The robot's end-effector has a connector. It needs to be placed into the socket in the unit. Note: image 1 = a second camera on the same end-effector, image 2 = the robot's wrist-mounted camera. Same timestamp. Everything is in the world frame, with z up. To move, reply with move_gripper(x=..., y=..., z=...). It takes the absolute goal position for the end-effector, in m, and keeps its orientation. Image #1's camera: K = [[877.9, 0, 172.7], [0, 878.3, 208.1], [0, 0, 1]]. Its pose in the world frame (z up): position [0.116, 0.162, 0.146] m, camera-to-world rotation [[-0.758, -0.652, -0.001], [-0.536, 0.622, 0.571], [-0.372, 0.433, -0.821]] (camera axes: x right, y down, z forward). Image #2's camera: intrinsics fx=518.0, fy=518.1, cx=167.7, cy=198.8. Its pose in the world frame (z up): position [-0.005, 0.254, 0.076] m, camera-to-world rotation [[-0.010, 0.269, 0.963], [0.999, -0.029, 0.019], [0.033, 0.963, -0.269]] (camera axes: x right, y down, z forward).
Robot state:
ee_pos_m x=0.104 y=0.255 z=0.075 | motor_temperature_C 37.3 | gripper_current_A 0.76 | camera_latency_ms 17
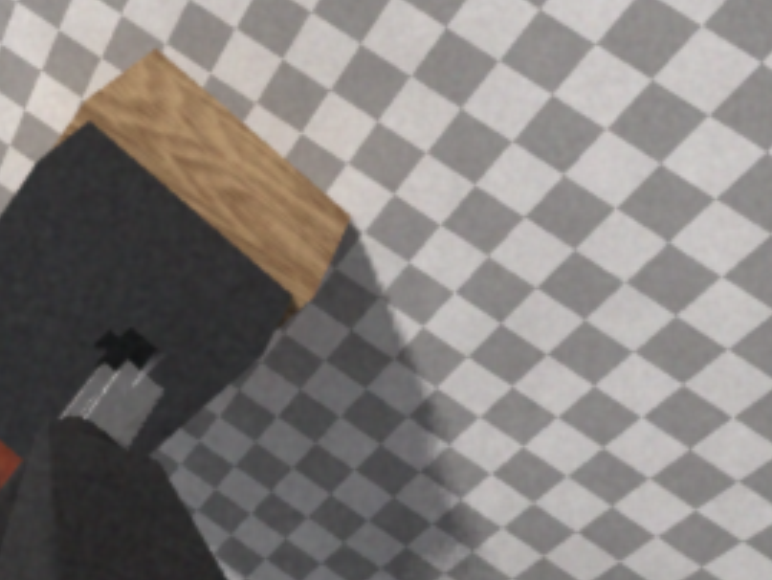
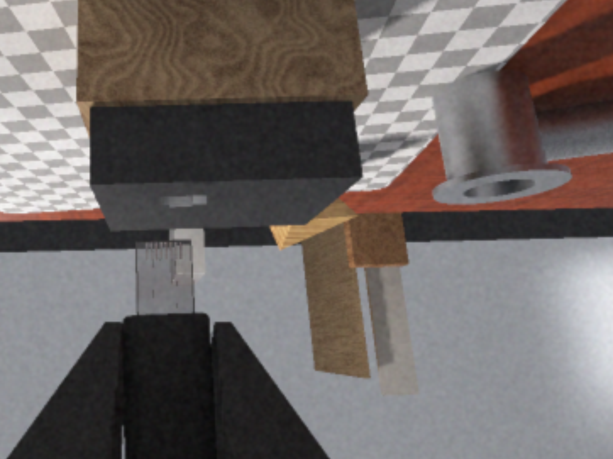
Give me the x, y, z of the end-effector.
x=0.104 y=0.255 z=0.075

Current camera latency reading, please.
17 ms

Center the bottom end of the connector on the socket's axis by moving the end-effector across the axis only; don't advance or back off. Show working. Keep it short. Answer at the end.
Now at x=0.104 y=0.255 z=0.075
Move by x=0.002 y=0.004 z=0.000
x: 0.104 + 0.002 = 0.106
y: 0.255 + 0.004 = 0.259
z: 0.075 + 0.000 = 0.075
Answer: move_gripper(x=0.106, y=0.259, z=0.075)
